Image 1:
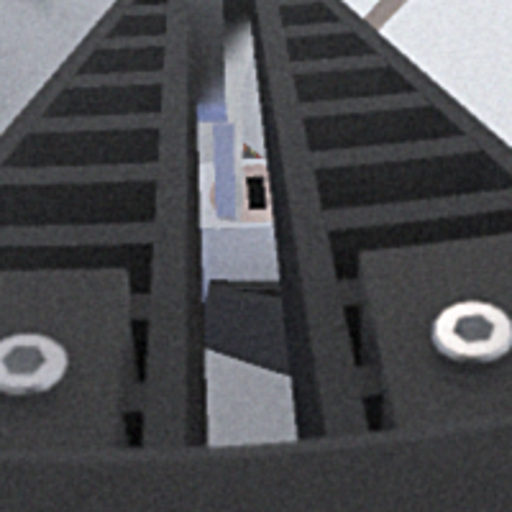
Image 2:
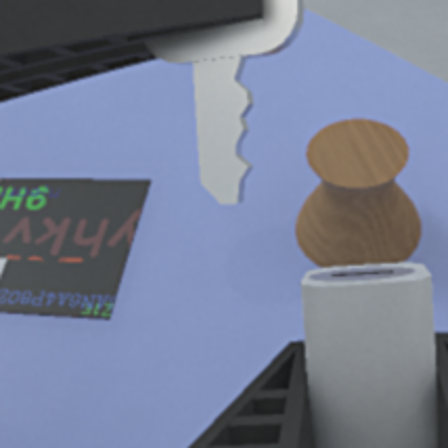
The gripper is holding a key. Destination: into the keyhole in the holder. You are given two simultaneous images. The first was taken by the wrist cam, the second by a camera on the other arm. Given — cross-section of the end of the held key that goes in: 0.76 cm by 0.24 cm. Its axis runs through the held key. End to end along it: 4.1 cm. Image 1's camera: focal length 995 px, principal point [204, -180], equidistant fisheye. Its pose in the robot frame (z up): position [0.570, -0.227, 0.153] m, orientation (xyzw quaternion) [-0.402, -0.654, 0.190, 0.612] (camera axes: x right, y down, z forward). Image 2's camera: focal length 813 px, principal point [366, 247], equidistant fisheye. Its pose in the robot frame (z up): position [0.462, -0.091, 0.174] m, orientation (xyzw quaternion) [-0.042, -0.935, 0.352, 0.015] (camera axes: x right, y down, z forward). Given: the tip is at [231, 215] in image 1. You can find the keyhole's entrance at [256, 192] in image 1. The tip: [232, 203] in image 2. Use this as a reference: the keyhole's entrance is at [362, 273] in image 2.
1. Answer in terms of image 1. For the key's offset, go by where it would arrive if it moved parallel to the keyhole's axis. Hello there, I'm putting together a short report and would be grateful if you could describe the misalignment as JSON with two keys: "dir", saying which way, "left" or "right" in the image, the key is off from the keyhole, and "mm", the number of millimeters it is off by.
{"dir": "left", "mm": 3}
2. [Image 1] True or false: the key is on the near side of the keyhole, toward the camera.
True
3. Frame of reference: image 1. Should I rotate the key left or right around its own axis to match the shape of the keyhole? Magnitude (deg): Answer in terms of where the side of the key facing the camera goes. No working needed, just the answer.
11° right
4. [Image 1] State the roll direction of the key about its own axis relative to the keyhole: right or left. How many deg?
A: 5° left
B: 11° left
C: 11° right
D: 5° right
B
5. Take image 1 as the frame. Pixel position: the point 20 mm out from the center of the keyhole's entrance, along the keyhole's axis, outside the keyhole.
[251, 76]
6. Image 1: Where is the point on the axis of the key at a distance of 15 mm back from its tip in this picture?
[228, 117]
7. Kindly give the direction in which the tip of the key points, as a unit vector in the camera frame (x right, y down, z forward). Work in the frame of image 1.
[0.03, 0.95, 0.30]
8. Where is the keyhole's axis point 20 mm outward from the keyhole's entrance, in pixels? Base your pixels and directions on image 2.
[352, 116]
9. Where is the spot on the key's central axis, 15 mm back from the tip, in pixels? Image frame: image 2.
[224, 90]
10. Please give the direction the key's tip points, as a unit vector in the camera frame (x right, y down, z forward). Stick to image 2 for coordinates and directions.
[0.06, 0.99, 0.11]
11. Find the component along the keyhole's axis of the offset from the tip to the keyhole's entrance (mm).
10
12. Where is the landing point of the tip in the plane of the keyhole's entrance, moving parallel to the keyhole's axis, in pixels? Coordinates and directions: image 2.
[237, 278]
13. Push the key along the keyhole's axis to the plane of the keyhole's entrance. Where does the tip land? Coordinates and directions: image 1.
[235, 272]
